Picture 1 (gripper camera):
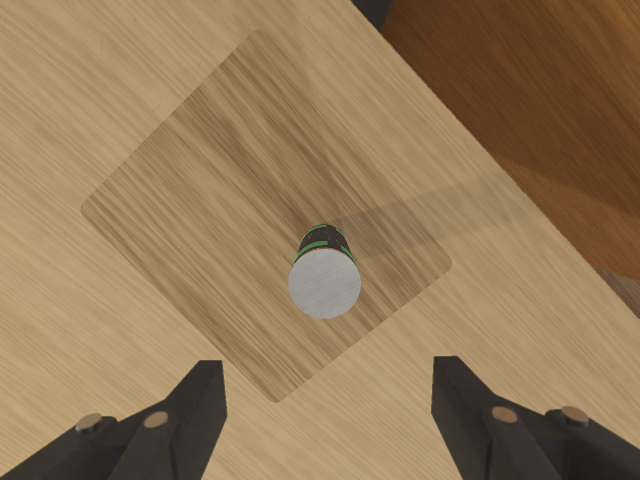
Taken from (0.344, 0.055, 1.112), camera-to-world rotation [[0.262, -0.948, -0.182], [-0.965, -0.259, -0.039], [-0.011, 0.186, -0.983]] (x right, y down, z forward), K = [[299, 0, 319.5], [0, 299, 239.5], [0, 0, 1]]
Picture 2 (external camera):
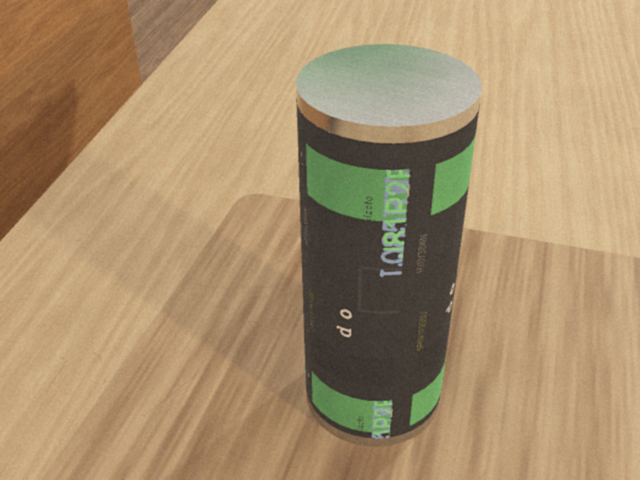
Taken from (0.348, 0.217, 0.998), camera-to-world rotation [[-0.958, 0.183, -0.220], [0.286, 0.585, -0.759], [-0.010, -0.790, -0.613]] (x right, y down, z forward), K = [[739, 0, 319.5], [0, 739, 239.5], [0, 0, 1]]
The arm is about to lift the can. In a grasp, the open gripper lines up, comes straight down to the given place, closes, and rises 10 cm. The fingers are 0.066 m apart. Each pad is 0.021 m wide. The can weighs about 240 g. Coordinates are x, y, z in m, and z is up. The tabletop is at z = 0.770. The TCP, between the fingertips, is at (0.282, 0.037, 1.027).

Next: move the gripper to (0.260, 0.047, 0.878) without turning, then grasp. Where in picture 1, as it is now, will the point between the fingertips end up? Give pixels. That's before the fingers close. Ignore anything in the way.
(306, 285)

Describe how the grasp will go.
A finger hits the can on the way in.
